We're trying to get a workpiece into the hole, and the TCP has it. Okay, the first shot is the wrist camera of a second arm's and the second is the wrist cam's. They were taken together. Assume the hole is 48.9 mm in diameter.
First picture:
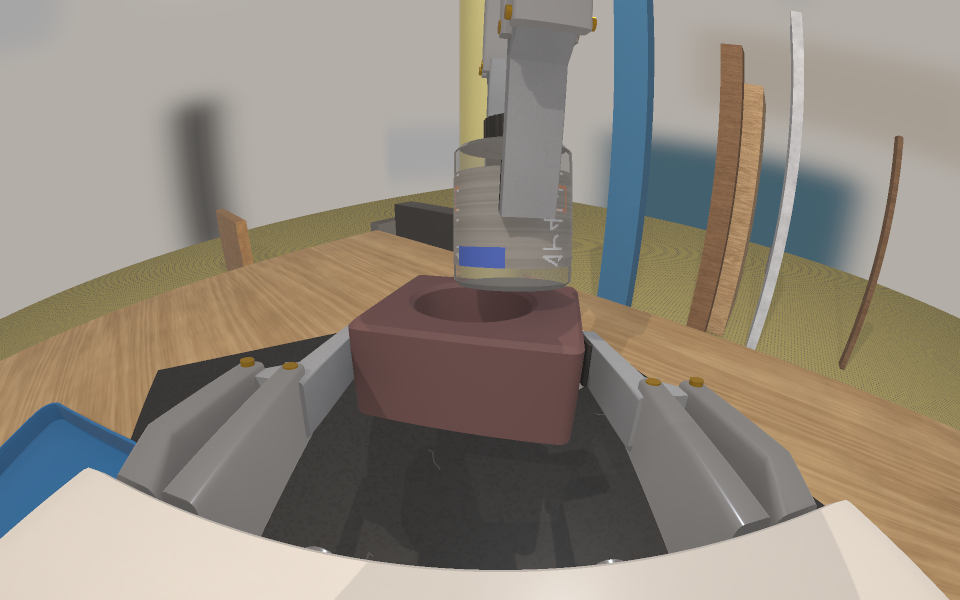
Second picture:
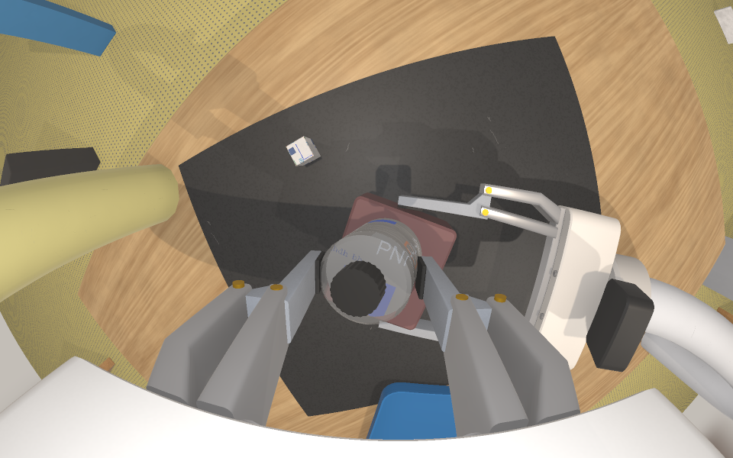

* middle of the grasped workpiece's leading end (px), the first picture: (512, 283)
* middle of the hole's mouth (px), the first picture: (473, 299)
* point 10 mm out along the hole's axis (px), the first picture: (473, 275)
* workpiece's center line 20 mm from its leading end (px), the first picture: (512, 233)
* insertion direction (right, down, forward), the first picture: [-0.02, 0.95, 0.31]
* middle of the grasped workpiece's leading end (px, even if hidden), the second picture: (386, 253)
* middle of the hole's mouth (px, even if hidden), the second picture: (381, 271)
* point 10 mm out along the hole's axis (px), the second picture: (380, 276)
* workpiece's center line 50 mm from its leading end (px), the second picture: (364, 280)
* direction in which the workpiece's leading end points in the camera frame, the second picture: [0.27, -0.19, 0.94]
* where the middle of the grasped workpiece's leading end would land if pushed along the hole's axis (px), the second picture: (386, 250)
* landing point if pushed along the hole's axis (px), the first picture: (511, 301)
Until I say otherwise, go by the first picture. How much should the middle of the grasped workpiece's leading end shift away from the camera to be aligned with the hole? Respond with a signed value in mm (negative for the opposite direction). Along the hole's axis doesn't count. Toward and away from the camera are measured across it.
0.8
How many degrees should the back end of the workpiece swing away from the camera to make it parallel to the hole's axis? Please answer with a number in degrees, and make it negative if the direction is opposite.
-8.0
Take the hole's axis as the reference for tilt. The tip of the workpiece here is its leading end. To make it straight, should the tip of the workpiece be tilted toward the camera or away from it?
The tip should be tilted 8.0° away from the camera.
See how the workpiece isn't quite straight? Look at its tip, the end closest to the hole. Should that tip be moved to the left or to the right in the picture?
Left
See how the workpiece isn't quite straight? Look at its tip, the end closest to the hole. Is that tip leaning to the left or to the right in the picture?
Right
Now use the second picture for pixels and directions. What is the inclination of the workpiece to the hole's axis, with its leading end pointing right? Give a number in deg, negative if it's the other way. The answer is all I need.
7.9
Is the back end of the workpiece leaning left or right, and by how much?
Left, 7.9°
